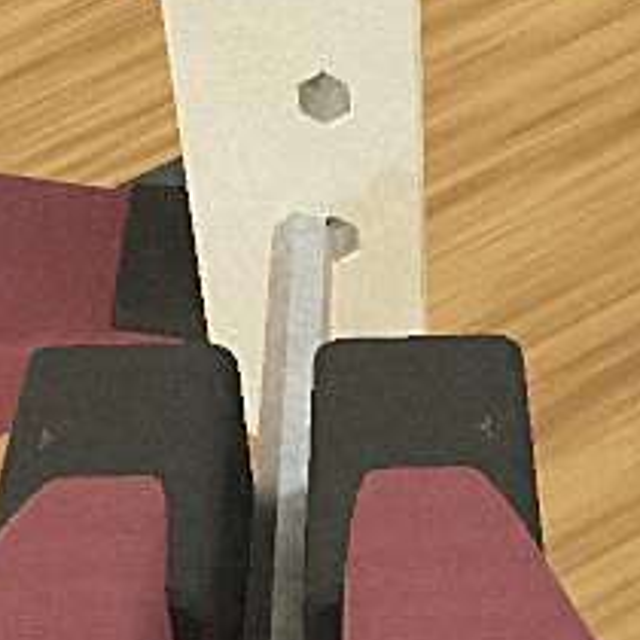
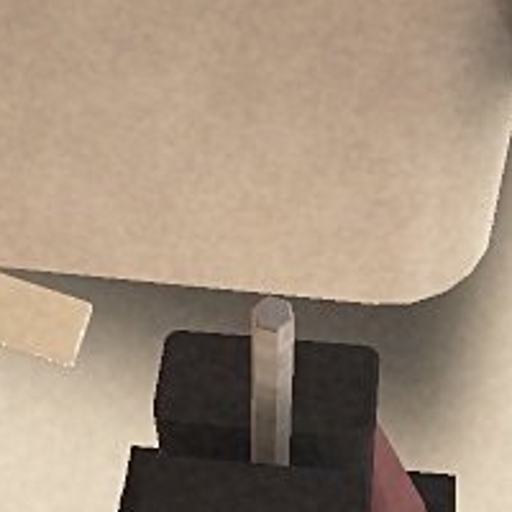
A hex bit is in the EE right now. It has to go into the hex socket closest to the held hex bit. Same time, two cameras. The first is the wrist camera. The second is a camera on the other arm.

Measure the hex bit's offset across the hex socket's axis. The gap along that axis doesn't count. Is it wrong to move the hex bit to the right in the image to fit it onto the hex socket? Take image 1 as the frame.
No

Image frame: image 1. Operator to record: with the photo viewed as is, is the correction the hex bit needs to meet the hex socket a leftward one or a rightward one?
Rightward

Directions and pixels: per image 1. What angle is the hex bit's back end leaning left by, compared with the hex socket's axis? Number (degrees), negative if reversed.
0

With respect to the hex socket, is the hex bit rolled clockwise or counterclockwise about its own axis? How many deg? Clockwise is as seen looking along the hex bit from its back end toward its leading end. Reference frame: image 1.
counterclockwise, 11°

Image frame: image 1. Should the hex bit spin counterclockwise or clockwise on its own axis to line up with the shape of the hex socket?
clockwise

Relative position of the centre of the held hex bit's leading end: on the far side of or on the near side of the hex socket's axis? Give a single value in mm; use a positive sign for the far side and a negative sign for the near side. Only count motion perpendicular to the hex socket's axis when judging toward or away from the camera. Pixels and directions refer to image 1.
-1
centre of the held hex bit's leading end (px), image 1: (302, 234)
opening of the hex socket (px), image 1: (324, 101)
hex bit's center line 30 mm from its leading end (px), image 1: (283, 621)
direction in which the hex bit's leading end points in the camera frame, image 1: [-0.03, -0.72, 0.69]
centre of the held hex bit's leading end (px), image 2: (273, 313)
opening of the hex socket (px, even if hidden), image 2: (268, 181)
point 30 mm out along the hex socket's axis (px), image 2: (264, 394)
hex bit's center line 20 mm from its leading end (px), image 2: (270, 436)
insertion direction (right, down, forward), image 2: [0.00, -0.71, -0.70]
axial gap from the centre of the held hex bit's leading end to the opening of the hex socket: 16 mm
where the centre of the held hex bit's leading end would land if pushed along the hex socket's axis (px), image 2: (275, 192)
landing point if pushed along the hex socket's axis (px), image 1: (310, 92)
